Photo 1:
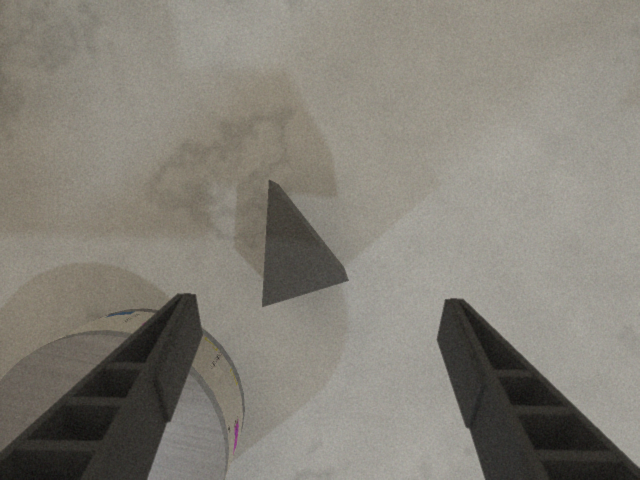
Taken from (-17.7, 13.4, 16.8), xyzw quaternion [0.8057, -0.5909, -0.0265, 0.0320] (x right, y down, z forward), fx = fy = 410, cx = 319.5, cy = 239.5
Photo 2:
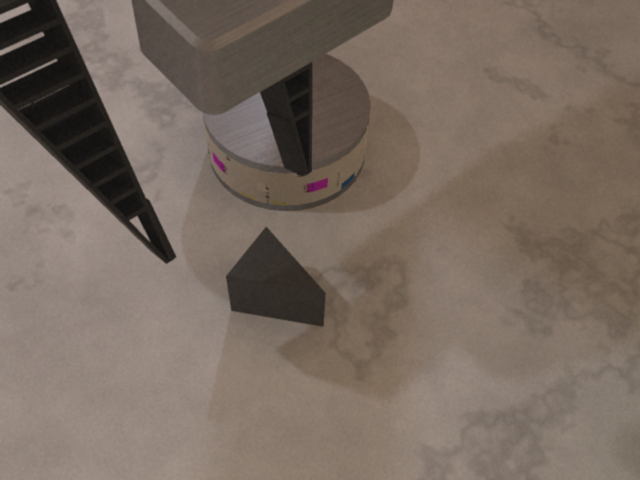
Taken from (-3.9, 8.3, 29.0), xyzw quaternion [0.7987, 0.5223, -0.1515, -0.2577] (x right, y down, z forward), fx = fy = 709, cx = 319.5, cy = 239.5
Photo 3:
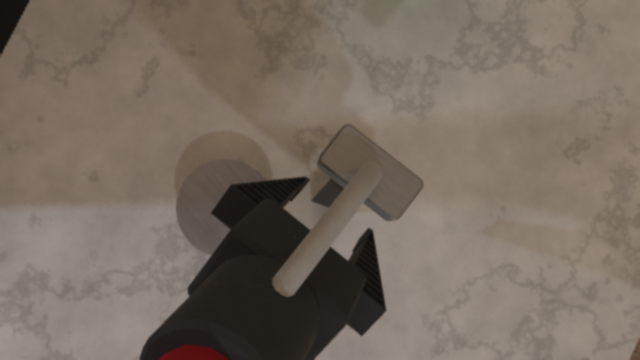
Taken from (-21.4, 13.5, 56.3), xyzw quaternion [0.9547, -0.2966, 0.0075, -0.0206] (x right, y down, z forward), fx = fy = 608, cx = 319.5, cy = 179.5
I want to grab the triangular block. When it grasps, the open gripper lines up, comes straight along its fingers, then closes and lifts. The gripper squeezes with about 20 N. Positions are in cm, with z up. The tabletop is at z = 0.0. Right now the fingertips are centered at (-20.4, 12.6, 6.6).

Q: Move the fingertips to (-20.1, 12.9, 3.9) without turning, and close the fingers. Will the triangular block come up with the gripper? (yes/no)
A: no
